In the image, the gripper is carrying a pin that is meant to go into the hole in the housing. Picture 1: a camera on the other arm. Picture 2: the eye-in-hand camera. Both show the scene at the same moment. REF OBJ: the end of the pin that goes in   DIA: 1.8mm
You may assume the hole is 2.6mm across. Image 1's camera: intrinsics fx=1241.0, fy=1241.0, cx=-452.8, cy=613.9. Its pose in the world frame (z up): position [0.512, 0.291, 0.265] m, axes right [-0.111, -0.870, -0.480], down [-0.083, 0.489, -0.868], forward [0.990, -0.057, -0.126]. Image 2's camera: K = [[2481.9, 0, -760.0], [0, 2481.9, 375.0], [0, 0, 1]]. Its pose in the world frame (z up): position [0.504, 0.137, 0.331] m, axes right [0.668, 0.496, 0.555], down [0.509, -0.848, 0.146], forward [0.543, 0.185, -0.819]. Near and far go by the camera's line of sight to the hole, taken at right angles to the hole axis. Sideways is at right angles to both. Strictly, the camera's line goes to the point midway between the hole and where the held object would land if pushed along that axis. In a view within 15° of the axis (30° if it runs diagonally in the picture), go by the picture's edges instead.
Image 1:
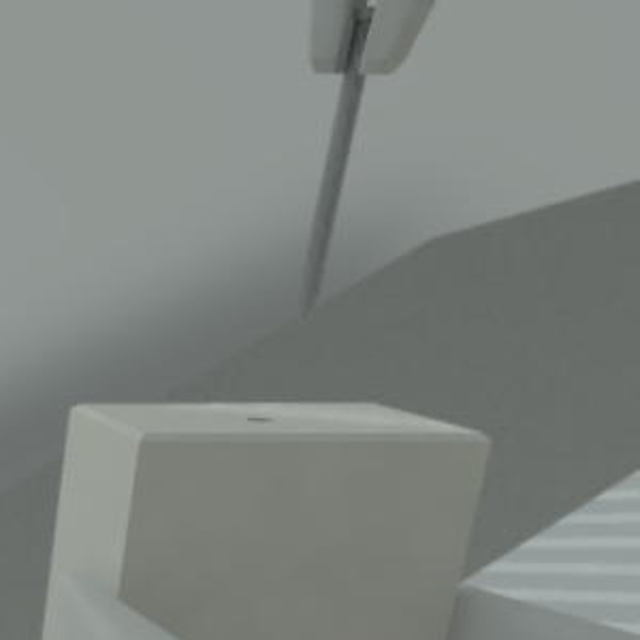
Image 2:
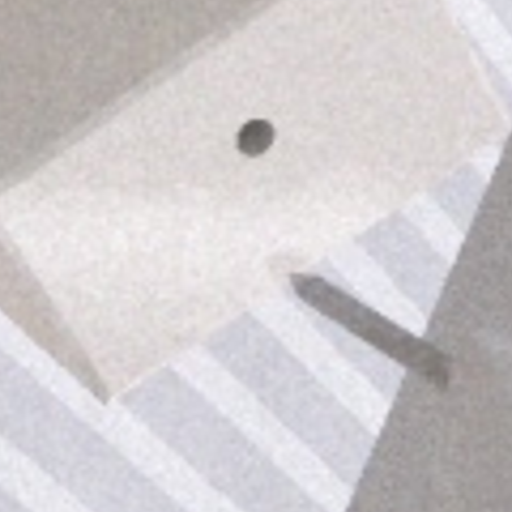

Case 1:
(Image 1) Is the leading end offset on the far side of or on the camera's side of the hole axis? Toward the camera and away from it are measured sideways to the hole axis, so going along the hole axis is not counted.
far side
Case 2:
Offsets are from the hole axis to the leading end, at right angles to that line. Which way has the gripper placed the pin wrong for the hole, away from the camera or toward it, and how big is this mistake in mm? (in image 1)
Away from the camera, 6 mm.
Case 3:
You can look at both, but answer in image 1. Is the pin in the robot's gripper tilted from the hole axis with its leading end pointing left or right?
left
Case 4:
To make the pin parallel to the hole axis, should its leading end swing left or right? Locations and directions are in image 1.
right
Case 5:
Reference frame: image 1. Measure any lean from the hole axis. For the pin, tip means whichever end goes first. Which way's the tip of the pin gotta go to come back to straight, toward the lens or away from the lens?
Toward
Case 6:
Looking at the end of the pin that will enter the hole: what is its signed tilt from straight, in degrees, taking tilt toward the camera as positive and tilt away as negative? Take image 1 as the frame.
-3°
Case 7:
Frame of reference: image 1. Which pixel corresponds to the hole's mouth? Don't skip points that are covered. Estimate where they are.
(261, 419)
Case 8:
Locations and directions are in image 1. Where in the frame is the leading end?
(301, 326)
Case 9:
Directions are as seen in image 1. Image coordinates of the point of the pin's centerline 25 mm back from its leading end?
(359, 53)
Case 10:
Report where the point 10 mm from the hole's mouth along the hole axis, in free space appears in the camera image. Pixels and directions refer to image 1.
(279, 317)
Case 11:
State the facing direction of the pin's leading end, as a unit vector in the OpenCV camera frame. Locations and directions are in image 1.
[0.01, 0.93, 0.37]
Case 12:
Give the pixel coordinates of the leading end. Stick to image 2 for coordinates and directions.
(290, 275)
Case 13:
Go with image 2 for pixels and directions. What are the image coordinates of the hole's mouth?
(255, 137)
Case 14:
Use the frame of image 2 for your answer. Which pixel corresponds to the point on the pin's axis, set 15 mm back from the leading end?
(412, 352)
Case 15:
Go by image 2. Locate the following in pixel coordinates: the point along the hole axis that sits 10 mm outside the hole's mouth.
(334, 184)
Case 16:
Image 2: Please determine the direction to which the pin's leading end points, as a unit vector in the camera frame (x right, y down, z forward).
[-0.07, -0.33, 0.94]
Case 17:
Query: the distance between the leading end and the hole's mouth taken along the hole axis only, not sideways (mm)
9 mm
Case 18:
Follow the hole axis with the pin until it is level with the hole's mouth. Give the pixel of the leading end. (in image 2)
(225, 230)
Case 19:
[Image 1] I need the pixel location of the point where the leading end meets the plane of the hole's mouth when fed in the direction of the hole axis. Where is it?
(286, 412)
